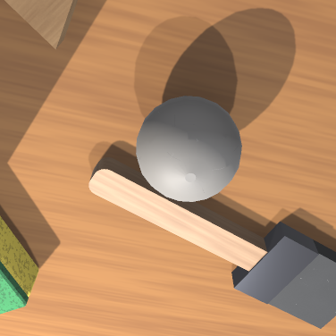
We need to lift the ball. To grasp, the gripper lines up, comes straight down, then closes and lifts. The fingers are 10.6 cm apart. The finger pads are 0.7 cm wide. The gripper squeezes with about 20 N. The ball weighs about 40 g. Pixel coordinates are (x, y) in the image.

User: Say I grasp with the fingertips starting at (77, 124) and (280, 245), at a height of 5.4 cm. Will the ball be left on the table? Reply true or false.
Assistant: true
